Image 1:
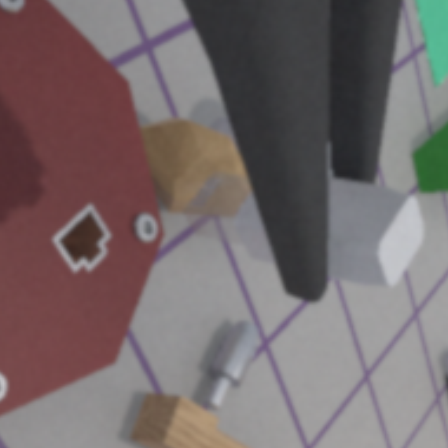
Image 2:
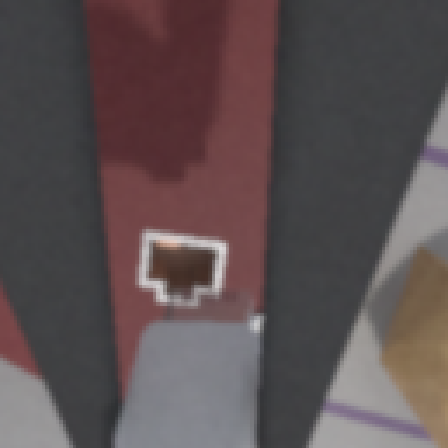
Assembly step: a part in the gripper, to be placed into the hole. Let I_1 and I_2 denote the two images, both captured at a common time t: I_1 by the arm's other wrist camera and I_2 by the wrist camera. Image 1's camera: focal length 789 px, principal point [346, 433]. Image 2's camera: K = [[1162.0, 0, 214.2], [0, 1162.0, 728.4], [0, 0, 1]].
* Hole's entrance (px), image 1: [82, 237]
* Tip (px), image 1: [204, 203]
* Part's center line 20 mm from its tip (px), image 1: [282, 218]
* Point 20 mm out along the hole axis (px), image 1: [142, 235]
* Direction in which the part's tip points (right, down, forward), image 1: [-0.84, -0.28, 0.47]
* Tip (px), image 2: [211, 310]
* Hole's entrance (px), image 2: [182, 264]
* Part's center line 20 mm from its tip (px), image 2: [198, 381]
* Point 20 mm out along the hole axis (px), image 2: [183, 300]
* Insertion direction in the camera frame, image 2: [-0.03, -0.61, 0.79]
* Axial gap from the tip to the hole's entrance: 0.039 m
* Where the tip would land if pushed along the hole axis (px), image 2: [206, 238]
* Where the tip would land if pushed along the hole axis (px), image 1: [80, 211]
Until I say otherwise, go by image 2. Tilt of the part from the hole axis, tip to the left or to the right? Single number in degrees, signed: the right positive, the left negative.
7
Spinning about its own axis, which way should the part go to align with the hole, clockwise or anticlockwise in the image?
It should go clockwise.
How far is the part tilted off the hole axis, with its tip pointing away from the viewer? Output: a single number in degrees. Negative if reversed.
-8
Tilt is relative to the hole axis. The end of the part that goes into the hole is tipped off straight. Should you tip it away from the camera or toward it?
away
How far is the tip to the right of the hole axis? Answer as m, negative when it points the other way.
0.004
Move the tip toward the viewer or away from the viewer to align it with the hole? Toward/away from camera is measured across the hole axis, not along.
Away
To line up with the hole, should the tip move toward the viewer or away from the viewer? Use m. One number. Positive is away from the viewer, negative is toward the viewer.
0.004
